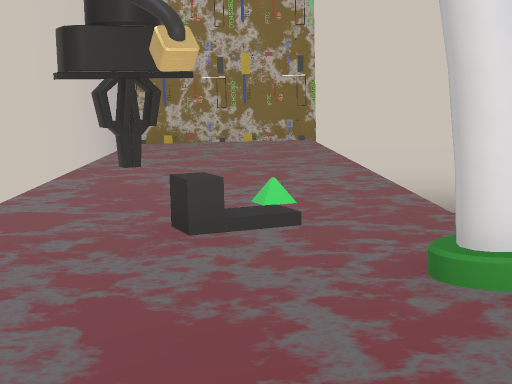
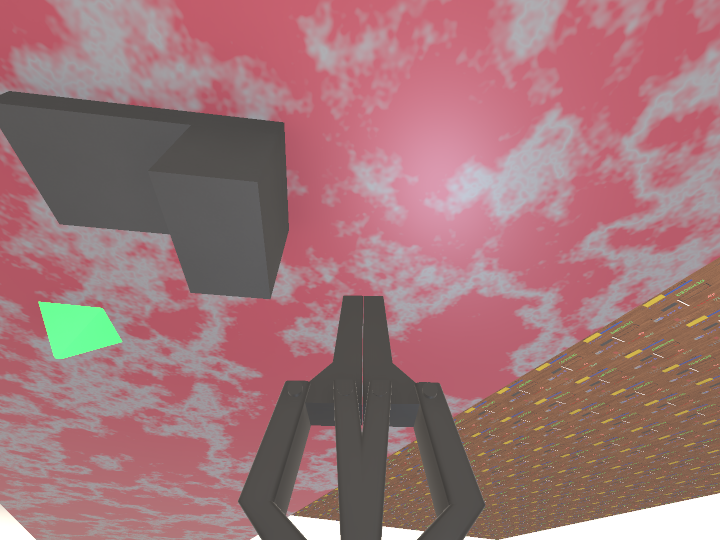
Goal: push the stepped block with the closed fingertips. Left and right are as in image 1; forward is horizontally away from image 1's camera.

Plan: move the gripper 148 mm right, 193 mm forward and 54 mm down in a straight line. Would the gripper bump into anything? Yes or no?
Yes
